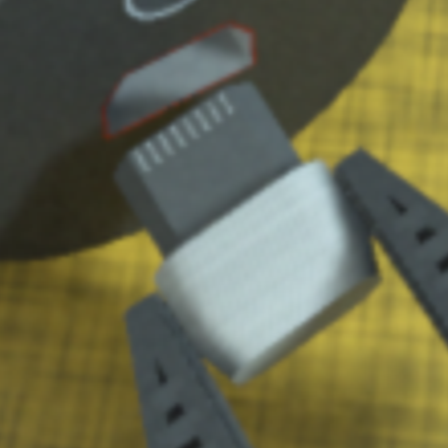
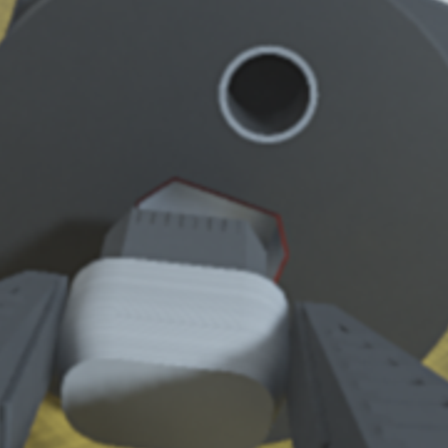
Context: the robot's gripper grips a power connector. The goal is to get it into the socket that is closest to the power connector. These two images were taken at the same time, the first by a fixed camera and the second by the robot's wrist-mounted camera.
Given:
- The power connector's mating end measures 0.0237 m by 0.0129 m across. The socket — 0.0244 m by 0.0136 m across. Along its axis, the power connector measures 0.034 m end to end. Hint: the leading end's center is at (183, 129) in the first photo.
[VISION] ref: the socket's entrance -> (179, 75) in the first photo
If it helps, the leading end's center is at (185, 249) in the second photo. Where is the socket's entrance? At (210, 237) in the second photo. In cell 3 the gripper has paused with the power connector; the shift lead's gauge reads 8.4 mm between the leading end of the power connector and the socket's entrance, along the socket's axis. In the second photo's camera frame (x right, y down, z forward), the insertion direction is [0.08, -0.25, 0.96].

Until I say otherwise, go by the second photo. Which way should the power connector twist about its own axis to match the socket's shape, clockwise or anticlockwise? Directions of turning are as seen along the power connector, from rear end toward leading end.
Clockwise
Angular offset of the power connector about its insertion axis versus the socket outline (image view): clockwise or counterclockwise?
counterclockwise
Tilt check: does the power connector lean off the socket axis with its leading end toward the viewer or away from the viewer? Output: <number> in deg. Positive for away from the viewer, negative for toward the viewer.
-11
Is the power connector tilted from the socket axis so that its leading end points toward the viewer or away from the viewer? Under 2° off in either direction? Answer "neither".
Toward
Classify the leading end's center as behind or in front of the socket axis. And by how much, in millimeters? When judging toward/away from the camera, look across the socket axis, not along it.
In front, 1 mm
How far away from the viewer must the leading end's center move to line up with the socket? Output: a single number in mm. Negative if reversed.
1
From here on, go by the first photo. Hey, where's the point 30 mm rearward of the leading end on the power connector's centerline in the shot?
(293, 305)
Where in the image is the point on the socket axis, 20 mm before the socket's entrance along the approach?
(244, 178)
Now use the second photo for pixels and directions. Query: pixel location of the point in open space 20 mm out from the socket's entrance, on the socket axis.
(207, 292)
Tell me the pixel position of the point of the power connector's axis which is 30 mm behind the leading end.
(169, 388)
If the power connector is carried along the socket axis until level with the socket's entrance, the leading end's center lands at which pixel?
(187, 228)
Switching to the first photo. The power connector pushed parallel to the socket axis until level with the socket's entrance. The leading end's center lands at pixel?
(156, 86)
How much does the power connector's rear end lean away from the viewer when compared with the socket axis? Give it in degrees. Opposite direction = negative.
11
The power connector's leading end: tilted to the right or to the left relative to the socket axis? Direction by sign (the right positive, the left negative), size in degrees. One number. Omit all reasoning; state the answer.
0
